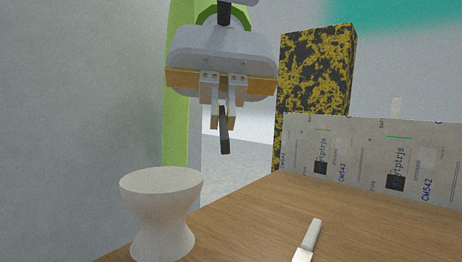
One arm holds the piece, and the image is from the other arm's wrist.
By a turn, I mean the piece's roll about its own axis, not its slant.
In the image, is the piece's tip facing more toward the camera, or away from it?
toward

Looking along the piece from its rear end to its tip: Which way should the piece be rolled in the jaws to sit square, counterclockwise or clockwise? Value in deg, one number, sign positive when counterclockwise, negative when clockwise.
+8

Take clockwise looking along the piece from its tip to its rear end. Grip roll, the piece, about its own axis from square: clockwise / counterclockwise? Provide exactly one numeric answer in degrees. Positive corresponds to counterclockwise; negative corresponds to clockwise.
+8

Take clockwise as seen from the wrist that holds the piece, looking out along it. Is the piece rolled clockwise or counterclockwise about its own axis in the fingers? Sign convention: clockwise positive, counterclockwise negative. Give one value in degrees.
+8
